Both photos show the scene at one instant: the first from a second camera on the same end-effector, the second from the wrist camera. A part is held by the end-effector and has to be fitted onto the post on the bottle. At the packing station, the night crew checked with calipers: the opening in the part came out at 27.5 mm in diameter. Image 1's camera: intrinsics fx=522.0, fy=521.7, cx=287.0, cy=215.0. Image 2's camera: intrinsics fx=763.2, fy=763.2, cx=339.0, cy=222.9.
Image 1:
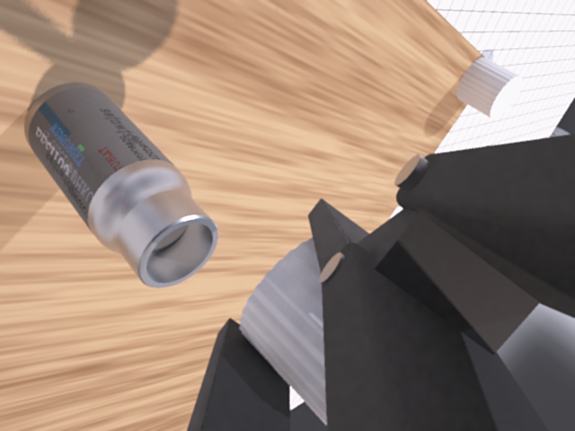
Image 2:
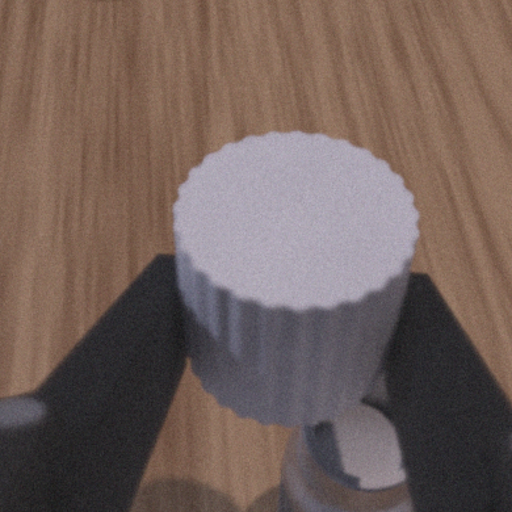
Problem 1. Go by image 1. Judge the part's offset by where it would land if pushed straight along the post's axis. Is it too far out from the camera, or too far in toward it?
Too far in toward the camera, 7 mm.
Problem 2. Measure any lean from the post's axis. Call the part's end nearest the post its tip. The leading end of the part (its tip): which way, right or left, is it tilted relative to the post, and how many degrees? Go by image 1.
Left, 2.0°
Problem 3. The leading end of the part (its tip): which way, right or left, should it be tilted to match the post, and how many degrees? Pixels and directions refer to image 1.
Right, 2.0°
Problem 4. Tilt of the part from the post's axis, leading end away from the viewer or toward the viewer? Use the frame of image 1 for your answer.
Toward
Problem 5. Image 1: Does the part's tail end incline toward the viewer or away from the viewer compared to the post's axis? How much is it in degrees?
4.5° away
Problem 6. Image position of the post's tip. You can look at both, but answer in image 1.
(181, 253)
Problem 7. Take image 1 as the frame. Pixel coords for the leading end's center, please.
(291, 285)
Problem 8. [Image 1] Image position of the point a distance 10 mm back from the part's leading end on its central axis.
(320, 313)
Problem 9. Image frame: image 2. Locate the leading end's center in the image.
(288, 335)
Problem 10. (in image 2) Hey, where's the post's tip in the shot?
(368, 424)
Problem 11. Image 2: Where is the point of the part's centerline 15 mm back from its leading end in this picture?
(293, 275)
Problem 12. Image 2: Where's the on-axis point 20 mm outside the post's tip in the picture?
(382, 376)
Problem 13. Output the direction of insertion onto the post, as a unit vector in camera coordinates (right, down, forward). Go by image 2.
[-0.10, 0.62, 0.78]
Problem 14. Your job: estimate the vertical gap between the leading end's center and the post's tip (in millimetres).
33
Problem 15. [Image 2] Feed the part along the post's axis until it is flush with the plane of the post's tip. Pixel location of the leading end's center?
(281, 422)
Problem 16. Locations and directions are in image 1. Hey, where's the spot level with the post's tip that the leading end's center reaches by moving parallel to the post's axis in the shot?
(214, 205)
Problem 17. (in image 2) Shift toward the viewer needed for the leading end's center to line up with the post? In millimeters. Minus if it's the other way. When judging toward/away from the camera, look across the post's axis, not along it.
-3
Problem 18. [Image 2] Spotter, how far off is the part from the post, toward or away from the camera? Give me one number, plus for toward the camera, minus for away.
+3 mm
